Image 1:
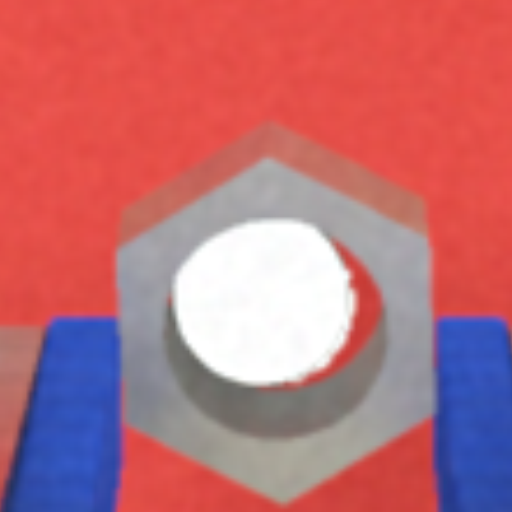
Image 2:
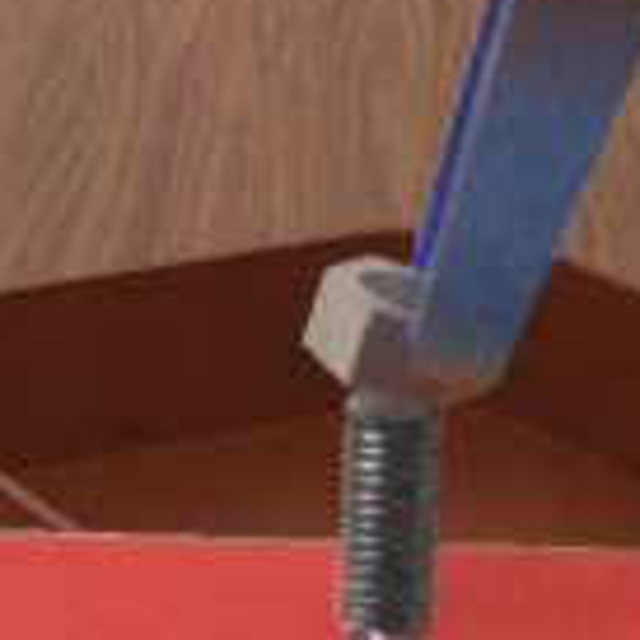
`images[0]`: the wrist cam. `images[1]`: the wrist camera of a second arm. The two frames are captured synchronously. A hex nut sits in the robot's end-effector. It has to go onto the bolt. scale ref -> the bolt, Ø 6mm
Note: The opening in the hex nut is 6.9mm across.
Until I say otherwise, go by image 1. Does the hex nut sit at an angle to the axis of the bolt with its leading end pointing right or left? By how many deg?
0°
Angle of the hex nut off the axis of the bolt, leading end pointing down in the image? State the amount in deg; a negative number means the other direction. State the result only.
-16
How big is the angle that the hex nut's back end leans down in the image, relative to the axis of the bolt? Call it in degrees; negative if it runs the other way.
16
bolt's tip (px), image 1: (260, 296)
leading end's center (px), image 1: (276, 285)
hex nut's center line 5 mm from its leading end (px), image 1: (276, 331)
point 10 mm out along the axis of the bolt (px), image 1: (259, 300)
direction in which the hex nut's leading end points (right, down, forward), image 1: [0.03, -0.17, 0.99]
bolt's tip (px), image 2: (394, 400)
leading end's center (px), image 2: (389, 372)
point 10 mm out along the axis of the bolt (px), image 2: (401, 239)
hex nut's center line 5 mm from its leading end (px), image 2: (415, 296)
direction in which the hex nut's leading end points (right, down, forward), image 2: [-0.30, 0.88, 0.38]
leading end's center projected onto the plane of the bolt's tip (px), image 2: (388, 397)
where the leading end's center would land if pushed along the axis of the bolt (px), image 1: (276, 285)
